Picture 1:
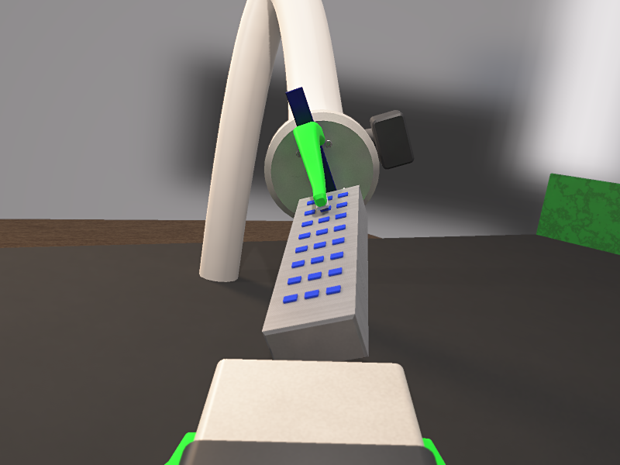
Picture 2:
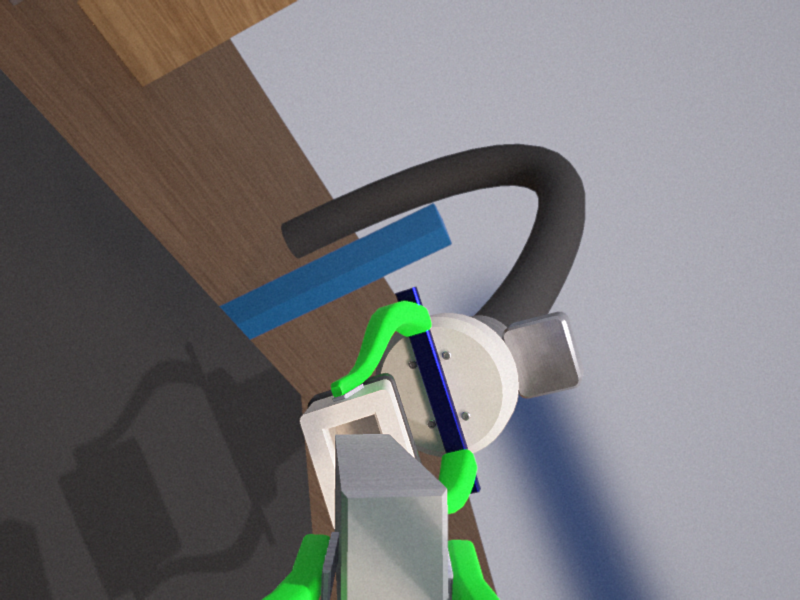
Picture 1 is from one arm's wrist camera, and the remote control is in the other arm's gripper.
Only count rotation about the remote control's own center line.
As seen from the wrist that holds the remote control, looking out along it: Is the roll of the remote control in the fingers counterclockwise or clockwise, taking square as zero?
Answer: counterclockwise
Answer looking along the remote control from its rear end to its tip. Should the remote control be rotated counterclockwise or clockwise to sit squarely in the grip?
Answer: clockwise
